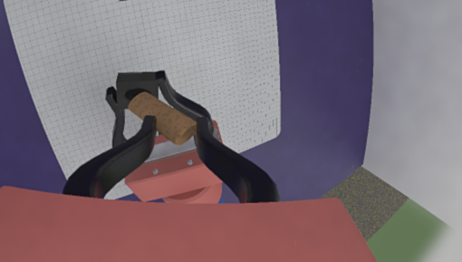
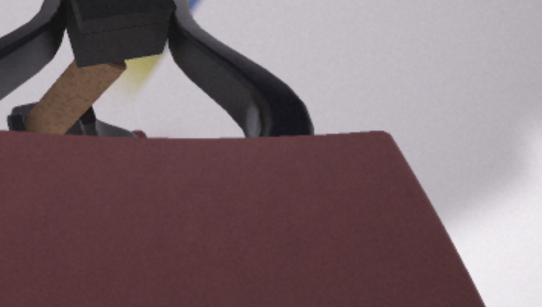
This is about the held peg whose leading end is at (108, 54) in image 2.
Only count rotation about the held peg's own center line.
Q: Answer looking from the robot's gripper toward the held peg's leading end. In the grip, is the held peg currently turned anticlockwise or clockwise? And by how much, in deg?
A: 26.8° anticlockwise
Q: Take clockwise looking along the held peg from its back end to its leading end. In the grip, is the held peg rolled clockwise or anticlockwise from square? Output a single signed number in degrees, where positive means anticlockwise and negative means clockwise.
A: +26.8
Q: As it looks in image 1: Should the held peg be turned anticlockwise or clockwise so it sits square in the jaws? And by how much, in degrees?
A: 26.8° clockwise
